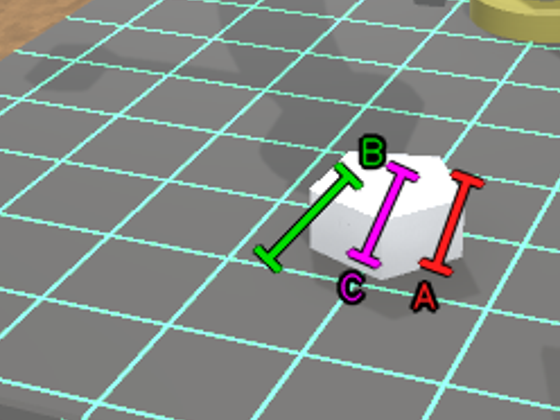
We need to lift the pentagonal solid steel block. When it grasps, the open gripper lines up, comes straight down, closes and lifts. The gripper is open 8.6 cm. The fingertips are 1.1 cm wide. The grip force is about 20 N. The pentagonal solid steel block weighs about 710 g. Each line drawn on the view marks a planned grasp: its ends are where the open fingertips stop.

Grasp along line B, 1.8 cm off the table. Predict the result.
A finger hits the pentagonal solid steel block on the way in.
